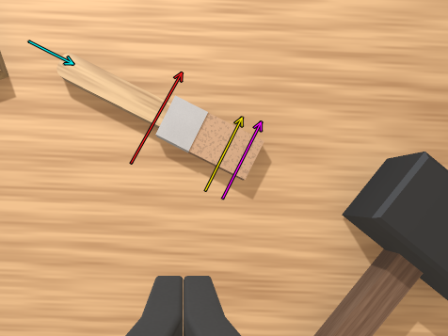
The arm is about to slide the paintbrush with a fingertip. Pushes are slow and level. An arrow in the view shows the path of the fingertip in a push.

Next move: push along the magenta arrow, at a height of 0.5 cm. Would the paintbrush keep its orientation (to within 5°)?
No
